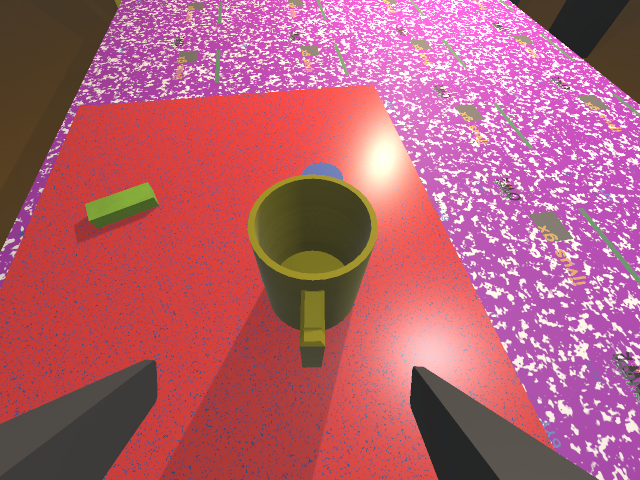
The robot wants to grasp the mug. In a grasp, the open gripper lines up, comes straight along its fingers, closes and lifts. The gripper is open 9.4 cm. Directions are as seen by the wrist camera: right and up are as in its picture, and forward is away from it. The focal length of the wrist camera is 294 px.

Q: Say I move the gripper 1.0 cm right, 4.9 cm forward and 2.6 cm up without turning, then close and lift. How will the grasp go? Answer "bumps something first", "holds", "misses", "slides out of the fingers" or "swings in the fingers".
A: holds

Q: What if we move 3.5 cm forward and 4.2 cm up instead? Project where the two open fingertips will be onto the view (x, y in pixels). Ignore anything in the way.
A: [196, 258] and [389, 264]

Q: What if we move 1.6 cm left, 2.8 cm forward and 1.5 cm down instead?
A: [156, 382] and [358, 387]

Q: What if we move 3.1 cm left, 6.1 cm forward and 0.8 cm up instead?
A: [160, 315] and [324, 320]

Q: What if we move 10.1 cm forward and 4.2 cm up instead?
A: [235, 252] and [367, 256]
